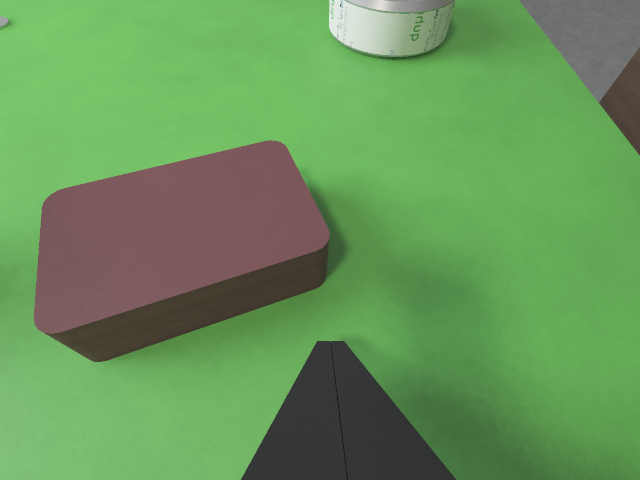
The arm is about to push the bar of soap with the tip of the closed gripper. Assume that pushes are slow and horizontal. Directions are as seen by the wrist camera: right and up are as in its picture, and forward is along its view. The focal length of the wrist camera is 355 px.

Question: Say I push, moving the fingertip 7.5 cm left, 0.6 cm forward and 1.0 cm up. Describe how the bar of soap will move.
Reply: It slides, and turns clockwise by about 10° (seen from above).
